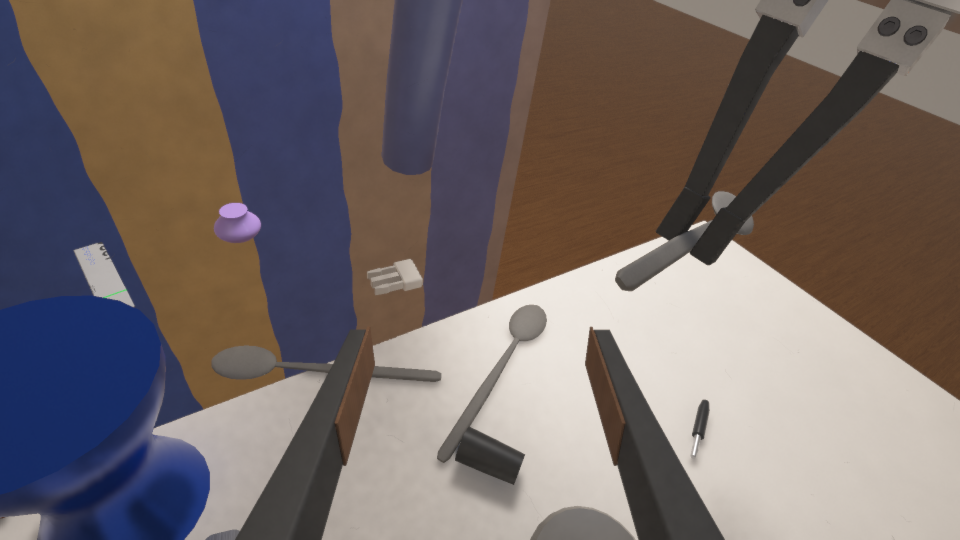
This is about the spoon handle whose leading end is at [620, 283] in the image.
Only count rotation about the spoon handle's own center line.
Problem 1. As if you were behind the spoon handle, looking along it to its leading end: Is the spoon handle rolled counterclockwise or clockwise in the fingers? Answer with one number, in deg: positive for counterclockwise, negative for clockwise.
21.0
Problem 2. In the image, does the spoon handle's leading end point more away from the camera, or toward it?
Toward
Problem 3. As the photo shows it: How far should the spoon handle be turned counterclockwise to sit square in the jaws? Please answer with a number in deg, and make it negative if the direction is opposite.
21.0
